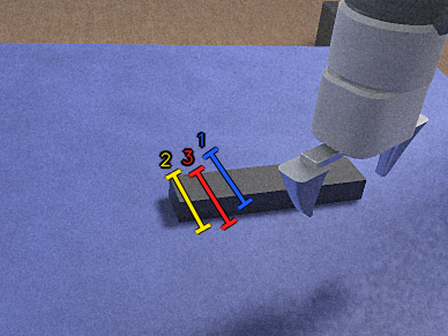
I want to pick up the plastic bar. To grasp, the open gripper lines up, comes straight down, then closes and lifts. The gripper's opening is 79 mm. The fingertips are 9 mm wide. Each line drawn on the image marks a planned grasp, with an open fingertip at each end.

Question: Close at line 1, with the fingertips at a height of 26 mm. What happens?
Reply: The fingers miss it, and close on air.
